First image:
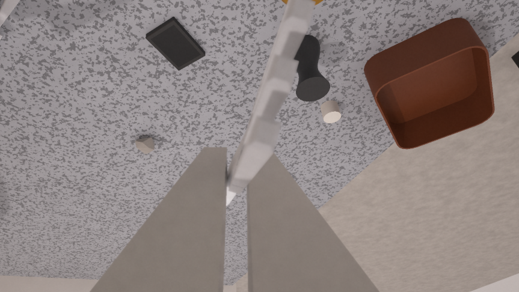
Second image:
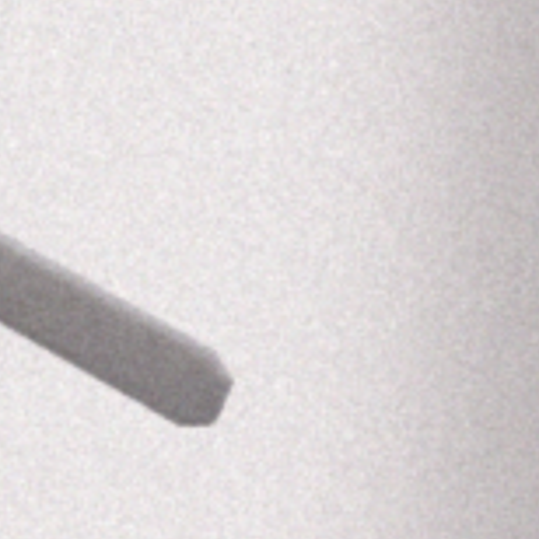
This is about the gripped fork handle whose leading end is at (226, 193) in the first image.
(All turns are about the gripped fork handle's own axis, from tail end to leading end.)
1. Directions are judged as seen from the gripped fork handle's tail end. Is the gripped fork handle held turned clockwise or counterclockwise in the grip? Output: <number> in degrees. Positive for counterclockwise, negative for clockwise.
-16

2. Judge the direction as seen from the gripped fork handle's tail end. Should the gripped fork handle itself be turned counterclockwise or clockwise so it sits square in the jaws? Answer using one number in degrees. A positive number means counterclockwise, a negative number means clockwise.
16

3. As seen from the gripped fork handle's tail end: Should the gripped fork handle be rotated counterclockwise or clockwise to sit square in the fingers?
counterclockwise
